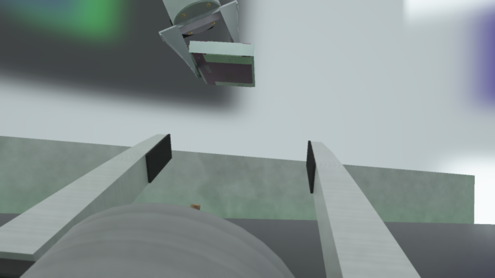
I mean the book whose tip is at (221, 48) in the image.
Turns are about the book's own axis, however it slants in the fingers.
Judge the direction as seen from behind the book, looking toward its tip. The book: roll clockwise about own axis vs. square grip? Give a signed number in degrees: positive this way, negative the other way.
-28
